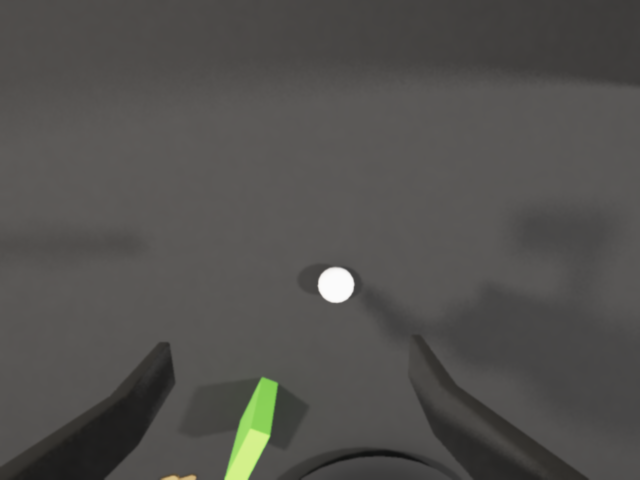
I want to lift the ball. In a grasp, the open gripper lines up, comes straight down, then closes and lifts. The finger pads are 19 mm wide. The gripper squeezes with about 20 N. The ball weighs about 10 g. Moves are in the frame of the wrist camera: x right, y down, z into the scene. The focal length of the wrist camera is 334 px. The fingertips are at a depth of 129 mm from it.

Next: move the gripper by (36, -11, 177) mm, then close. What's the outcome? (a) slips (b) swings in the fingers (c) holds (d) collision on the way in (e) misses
c

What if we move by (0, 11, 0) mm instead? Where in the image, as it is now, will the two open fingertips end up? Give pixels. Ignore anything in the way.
(172, 391) and (408, 383)

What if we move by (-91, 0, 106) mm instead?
(109, 307) and (240, 304)
